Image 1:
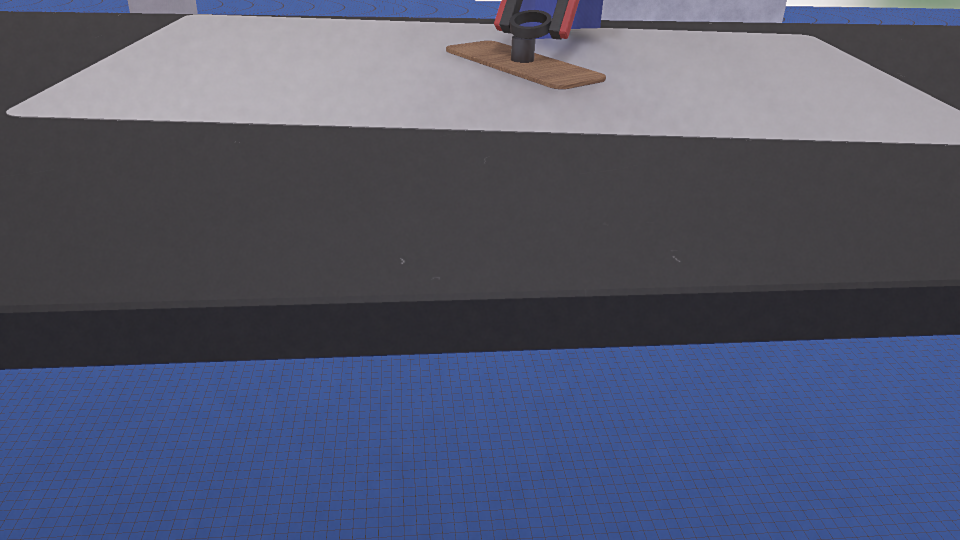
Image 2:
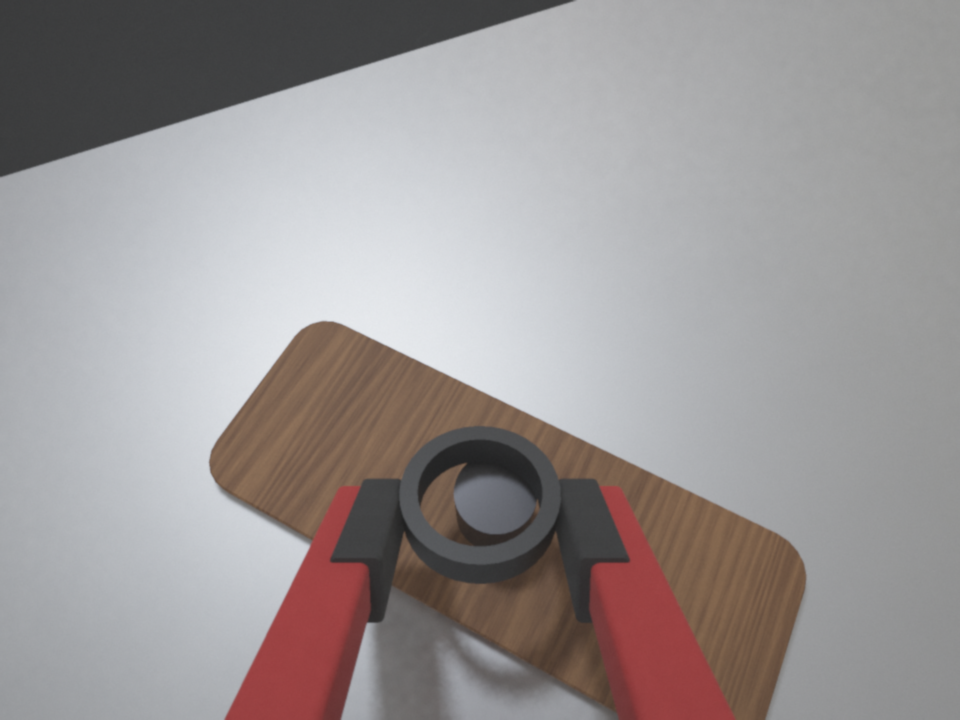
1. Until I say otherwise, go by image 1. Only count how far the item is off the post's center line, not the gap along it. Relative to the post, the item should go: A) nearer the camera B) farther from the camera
A
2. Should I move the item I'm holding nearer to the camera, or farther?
I should move it nearer.
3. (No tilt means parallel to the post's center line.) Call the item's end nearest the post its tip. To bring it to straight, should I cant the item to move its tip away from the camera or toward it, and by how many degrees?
Tip toward the camera, 15°
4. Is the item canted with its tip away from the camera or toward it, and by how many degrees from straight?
Tip away from the camera, 15°
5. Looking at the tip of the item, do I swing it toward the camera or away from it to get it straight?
Toward
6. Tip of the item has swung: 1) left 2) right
2
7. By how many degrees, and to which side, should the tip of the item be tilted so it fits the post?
6° to the left
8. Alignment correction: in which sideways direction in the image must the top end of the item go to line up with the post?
Right
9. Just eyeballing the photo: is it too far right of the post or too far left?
It's too far right.
